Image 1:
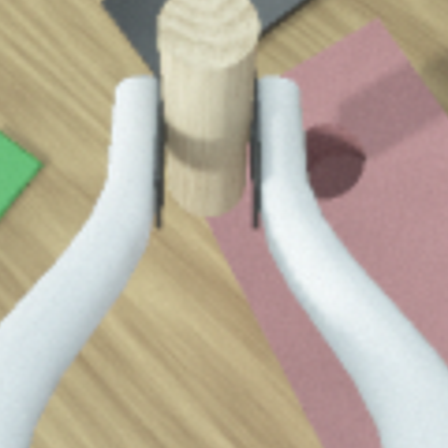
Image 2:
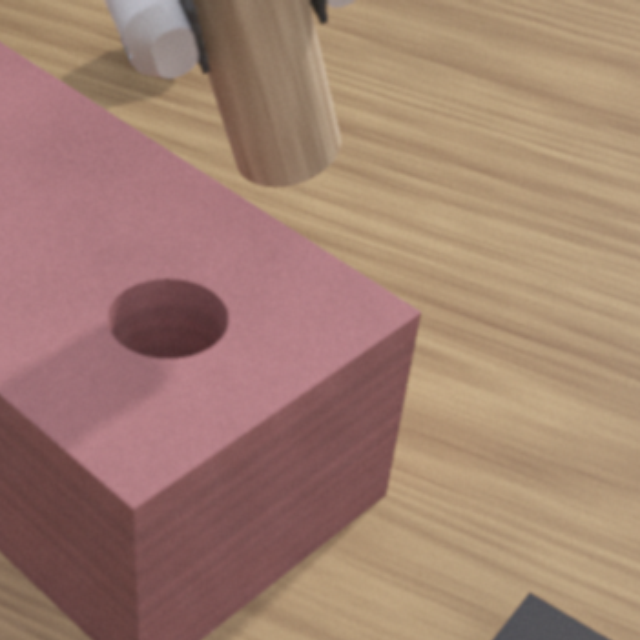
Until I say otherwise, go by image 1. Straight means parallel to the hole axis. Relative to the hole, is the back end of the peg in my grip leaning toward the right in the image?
Yes
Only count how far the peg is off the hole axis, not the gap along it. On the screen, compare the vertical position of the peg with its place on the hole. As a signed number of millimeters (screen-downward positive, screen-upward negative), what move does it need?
-6.8 mm
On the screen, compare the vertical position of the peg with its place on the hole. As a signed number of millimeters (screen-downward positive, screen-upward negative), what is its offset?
+6.8 mm
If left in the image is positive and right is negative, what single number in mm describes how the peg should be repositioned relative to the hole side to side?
-14.8 mm
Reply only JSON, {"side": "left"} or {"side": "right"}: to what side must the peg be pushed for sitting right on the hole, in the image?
{"side": "right"}
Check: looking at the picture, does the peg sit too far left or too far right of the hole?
Too far left
